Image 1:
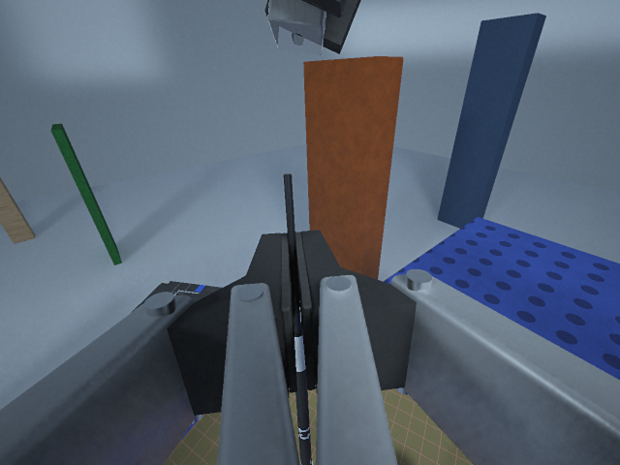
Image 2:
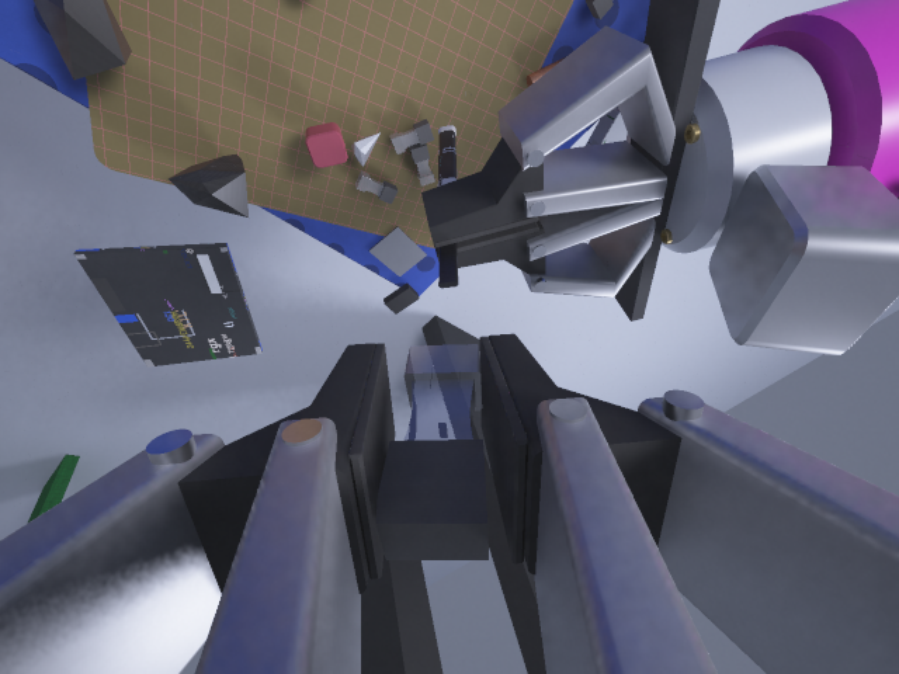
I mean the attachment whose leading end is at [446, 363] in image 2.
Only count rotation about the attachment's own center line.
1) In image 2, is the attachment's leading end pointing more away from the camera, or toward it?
Away
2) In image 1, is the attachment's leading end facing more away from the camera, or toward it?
Toward
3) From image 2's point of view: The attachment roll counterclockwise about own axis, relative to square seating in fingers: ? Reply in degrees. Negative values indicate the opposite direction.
3
